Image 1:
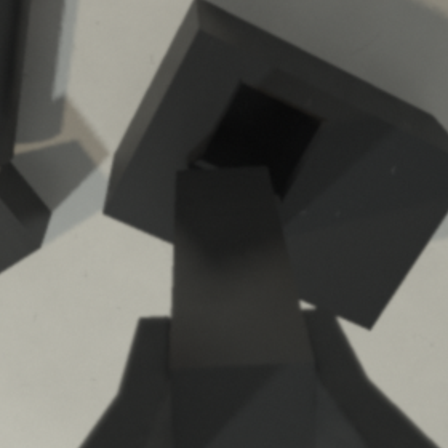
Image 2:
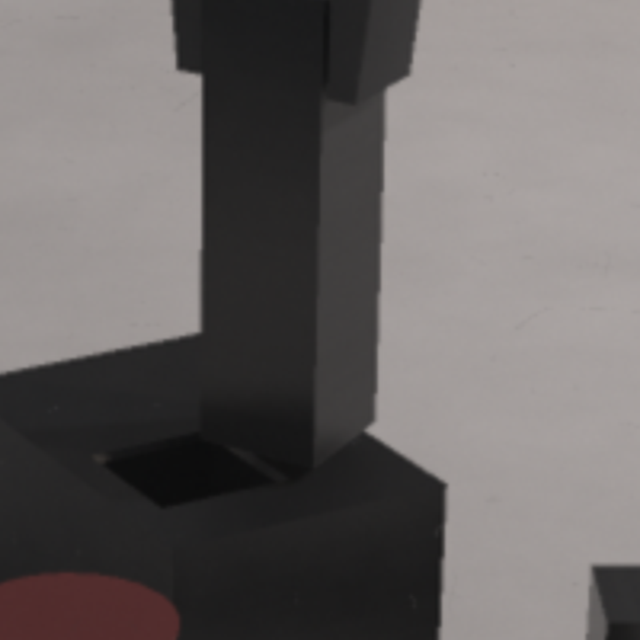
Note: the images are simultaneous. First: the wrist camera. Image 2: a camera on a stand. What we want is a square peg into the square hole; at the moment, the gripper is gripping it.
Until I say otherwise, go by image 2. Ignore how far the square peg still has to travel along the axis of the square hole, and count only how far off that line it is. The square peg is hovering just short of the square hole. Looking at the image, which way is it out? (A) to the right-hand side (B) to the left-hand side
A

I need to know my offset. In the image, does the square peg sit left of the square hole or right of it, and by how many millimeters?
Right of it, 15 mm

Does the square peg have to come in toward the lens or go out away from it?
in

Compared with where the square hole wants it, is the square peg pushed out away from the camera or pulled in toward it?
Pushed out

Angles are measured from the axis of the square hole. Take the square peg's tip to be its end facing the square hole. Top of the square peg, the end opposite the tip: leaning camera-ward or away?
Camera-ward

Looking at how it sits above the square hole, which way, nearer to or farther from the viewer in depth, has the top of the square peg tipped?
Toward the viewer

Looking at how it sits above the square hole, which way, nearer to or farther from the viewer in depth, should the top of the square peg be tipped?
Away from the viewer

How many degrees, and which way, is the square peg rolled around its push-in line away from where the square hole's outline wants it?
29° counterclockwise.
